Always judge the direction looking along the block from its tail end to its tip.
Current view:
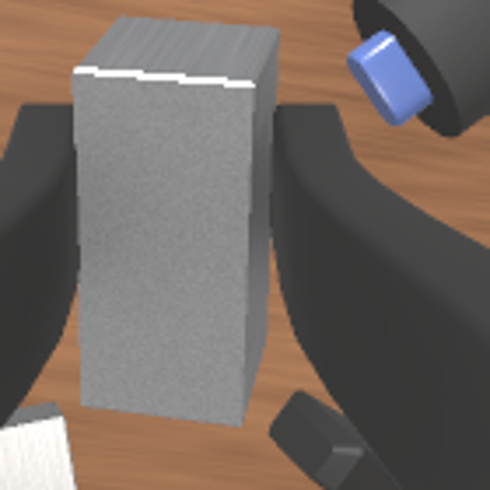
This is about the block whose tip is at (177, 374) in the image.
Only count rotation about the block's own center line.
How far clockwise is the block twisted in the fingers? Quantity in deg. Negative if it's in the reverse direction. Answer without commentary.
12

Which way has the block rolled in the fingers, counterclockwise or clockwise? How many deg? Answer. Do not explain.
12 degrees clockwise
